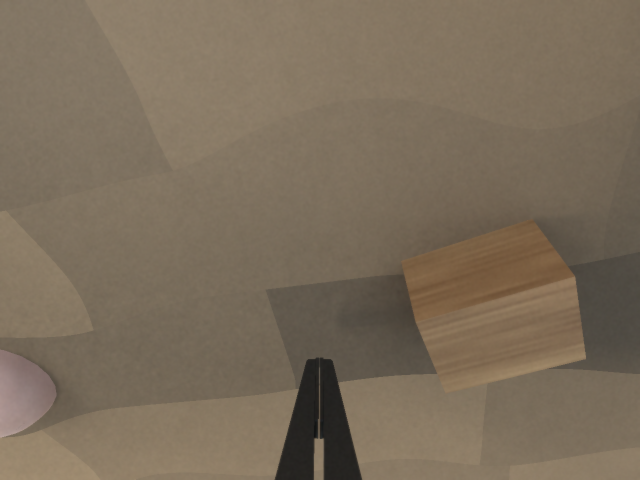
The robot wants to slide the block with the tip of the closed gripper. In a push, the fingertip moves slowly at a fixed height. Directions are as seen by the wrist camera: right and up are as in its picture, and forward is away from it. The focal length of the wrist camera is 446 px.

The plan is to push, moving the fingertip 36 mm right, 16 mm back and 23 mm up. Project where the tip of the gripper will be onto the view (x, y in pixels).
(450, 299)

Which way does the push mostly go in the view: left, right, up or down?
right

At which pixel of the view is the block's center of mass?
(488, 307)

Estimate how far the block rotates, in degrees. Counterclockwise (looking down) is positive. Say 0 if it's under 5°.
-27

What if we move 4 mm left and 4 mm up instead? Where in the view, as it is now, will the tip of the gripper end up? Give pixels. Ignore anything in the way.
(307, 353)

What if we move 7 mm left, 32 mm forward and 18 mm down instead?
(300, 389)
